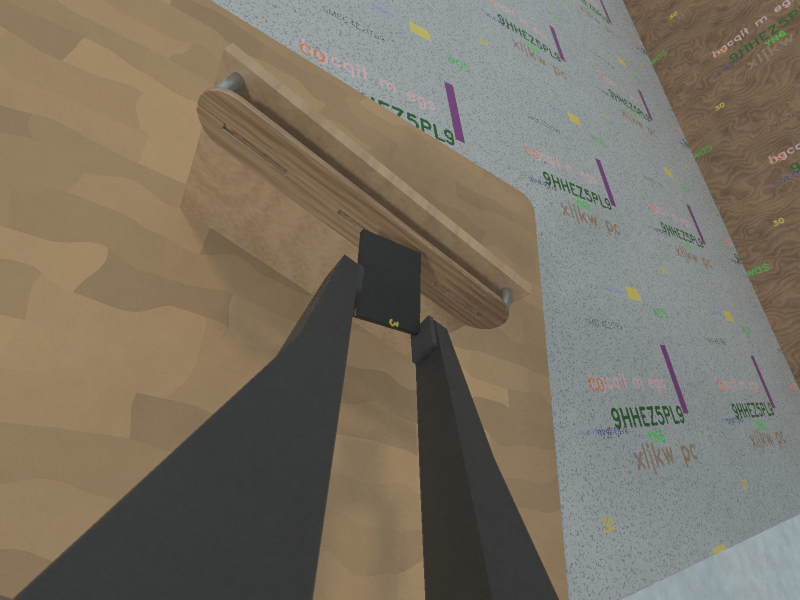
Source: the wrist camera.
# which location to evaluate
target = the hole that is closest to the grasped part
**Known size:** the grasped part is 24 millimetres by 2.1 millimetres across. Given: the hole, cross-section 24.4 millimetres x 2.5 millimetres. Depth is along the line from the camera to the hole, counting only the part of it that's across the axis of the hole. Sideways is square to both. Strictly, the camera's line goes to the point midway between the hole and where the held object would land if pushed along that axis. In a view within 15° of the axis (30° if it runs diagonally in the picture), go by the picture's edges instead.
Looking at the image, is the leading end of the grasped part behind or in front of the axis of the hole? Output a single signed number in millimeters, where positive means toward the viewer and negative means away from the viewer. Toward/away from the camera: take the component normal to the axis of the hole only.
9.8

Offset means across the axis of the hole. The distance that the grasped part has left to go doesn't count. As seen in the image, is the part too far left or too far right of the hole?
Too far right

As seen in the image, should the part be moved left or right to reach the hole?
Left

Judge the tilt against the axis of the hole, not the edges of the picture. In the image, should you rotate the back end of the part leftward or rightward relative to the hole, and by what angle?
Leftward, 19°

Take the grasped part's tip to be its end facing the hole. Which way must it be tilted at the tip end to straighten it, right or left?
right

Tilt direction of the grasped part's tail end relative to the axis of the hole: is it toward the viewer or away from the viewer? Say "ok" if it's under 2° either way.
Away

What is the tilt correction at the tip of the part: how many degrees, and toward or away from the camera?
4° away from the camera

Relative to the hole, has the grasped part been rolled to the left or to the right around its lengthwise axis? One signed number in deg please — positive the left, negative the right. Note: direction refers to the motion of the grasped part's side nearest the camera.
-1

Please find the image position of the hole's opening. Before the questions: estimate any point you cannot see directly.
(365, 231)

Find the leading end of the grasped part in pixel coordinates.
(391, 242)

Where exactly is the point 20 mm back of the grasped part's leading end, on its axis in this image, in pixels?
(389, 292)

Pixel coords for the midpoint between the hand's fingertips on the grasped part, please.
(388, 301)

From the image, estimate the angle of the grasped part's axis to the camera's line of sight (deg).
55

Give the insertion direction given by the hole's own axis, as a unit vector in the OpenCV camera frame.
[0.31, -0.75, 0.58]

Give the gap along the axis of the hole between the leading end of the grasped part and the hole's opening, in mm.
7.5

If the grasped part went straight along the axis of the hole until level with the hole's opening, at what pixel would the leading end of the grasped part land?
(398, 228)

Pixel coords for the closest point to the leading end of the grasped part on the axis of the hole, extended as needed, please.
(357, 245)
